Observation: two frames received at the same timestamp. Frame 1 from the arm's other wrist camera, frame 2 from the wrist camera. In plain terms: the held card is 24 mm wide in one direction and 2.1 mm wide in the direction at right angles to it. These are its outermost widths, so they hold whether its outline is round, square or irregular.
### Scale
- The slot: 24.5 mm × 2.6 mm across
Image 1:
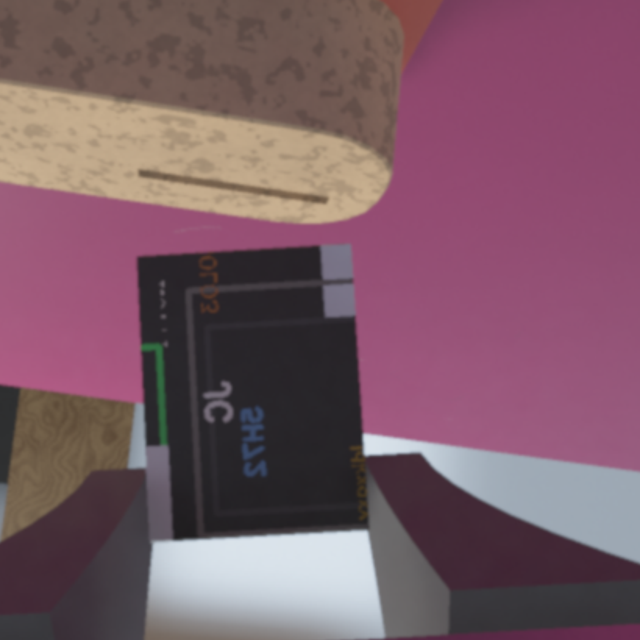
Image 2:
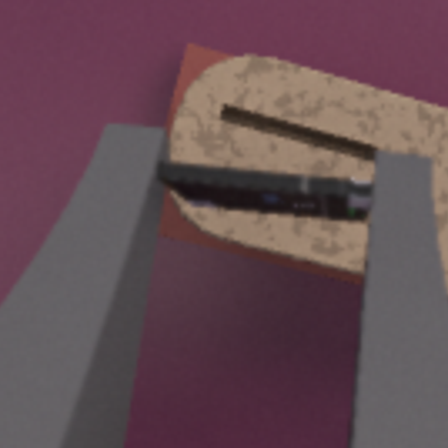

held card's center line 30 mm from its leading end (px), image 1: (258, 518)
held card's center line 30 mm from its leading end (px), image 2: (267, 182)
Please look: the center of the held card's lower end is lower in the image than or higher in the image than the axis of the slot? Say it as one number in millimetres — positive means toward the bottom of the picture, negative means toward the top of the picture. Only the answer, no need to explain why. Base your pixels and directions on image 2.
11.7
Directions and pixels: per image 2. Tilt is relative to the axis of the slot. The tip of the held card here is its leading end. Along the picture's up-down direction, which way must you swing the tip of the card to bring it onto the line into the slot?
Upward
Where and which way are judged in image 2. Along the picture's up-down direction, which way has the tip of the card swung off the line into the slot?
Downward
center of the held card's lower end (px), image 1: (243, 251)
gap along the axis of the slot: 12.4 mm
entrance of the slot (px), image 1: (234, 187)
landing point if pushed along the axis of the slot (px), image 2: (273, 210)
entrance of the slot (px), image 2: (300, 133)
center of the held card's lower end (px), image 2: (281, 207)
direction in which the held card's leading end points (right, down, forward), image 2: [-0.11, 0.11, 0.99]
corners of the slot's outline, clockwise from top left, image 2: (223, 103), (379, 147), (375, 163), (218, 119)
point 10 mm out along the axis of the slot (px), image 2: (308, 127)
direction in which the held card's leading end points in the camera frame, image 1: [-0.06, -1.00, 0.08]
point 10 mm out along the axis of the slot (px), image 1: (226, 262)
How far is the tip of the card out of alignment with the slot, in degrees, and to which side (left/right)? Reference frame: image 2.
8 degrees, right
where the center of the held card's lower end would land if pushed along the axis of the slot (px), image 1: (254, 147)
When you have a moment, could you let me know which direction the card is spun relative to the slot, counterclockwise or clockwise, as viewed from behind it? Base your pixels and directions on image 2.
Counterclockwise
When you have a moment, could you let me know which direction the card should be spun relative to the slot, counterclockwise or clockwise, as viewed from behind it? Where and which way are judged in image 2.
Clockwise
